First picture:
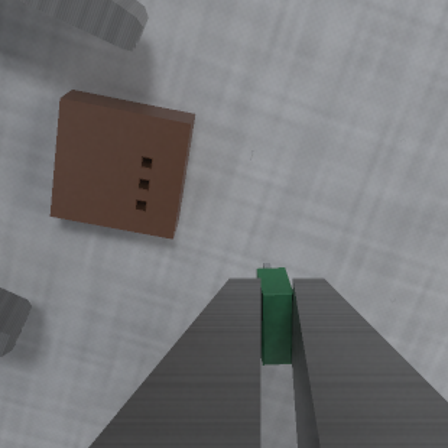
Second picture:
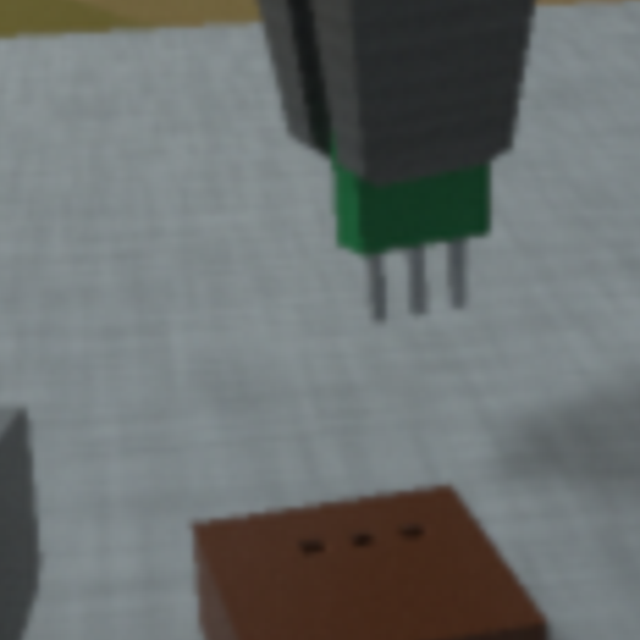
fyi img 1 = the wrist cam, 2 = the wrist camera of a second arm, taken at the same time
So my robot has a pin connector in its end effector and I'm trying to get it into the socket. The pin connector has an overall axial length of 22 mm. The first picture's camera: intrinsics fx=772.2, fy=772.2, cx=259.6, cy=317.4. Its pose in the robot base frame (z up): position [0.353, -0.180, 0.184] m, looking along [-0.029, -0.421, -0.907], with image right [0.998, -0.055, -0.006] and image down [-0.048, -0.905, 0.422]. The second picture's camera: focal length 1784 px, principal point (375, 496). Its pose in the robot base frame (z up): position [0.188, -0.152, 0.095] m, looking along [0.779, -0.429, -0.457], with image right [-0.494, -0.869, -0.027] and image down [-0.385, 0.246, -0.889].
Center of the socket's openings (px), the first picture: (143, 184)
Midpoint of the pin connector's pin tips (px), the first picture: (266, 286)
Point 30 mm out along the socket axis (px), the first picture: (121, 226)
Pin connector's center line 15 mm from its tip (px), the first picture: (273, 315)
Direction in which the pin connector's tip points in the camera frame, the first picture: [-0.10, -0.44, 0.89]
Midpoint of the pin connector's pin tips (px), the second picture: (418, 313)
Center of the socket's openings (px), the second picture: (364, 538)
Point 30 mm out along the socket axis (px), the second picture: (354, 245)
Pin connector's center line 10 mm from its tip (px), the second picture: (414, 226)
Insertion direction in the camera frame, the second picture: [0.03, 0.89, 0.46]
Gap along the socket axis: 9.9 mm
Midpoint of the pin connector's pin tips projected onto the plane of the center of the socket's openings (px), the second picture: (419, 393)
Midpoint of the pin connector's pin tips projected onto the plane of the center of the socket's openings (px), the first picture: (266, 270)
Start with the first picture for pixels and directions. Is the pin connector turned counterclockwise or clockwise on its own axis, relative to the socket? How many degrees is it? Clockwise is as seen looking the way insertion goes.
11° counterclockwise
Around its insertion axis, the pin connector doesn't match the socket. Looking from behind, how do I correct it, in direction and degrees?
Clockwise by 11°
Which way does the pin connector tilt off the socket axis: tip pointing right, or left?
Left
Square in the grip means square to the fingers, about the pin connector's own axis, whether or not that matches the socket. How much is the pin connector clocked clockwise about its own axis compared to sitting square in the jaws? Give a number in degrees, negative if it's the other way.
0
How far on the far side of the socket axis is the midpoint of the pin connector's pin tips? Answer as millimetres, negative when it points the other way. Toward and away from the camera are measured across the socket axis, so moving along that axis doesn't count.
13.9
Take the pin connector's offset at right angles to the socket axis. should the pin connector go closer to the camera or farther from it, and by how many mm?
closer to the camera, 13.9 mm
